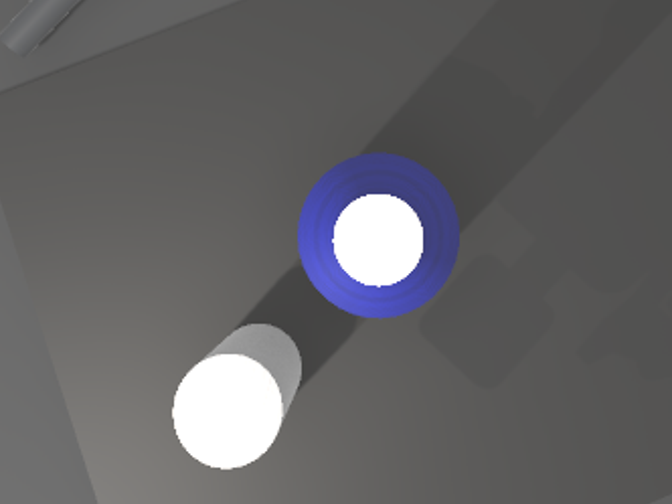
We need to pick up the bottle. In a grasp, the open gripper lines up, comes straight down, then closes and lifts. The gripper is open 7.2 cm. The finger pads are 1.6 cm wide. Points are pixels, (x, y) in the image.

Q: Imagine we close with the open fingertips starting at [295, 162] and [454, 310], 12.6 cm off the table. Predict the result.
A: It's held firmly, and lifts cleanly.
